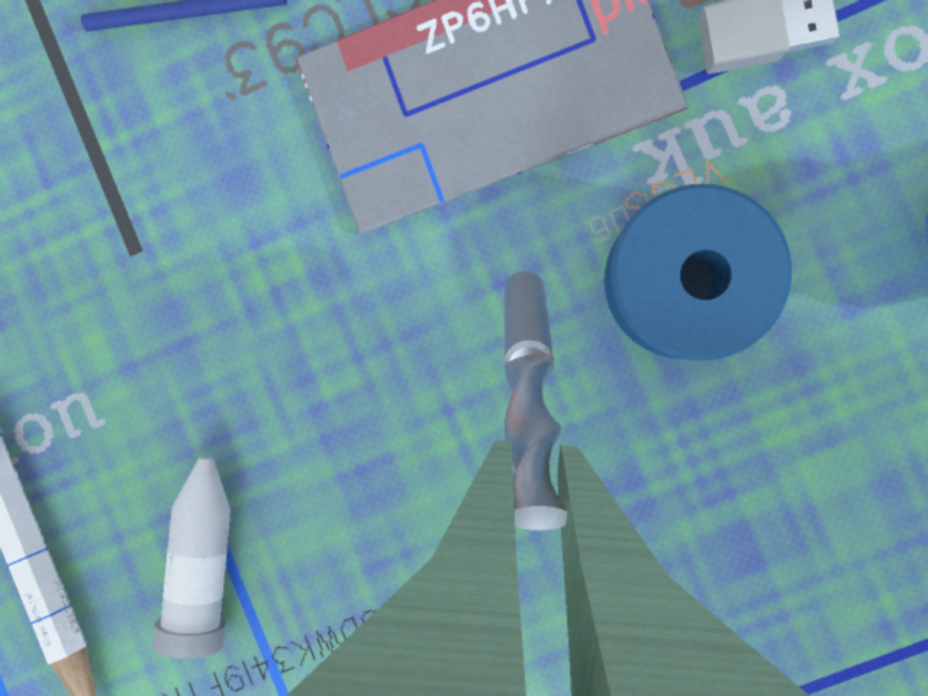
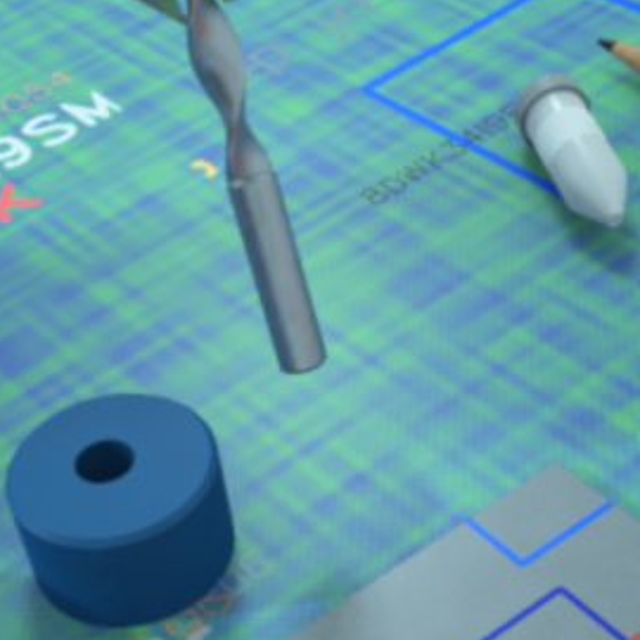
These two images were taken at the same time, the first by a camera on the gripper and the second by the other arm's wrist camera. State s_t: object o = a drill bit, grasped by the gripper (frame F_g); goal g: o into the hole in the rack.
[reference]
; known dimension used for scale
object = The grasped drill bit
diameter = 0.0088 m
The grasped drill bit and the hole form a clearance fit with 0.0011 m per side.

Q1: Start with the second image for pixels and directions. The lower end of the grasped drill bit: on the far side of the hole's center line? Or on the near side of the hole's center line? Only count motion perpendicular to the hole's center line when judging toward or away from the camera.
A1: far side

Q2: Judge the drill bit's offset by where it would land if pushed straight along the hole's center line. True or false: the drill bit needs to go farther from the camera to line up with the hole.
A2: False

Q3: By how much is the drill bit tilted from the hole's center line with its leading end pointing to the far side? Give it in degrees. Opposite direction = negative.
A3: -25.9

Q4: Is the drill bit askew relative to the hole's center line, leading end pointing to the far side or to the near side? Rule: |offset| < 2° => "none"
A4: near side

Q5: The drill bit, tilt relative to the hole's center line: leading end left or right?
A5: right

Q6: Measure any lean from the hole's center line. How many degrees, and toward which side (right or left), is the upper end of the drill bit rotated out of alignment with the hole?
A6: 5.4° to the left

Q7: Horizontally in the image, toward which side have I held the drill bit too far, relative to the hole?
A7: The right.

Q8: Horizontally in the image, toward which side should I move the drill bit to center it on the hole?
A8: The left.

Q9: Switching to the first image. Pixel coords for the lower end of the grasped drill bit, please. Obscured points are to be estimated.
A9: (524, 288)

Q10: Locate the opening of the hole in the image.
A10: (705, 275)

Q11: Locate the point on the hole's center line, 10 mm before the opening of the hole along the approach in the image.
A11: (715, 270)

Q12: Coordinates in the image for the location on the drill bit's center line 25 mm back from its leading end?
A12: (527, 340)

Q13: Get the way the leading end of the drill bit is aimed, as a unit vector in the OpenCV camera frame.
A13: [0.04, -0.45, 0.89]

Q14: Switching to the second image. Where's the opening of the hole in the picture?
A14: (104, 461)

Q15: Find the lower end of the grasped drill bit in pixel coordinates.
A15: (304, 367)

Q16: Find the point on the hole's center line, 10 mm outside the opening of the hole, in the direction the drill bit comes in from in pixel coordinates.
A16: (92, 420)

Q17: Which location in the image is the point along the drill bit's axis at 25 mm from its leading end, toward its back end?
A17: (266, 231)

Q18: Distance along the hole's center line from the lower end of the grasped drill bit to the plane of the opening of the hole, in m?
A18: 0.0055 m

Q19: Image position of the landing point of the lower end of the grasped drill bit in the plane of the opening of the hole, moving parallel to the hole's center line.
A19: (308, 390)

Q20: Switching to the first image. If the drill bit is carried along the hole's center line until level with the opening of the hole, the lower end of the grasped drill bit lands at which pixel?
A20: (525, 290)

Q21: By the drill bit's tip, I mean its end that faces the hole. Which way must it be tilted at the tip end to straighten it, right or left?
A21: right

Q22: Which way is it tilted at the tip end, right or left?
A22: left

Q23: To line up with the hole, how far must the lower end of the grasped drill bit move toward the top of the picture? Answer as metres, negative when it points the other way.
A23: 0.0031

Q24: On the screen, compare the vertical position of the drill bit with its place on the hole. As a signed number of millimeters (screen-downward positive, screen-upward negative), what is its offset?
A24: +3.1 mm
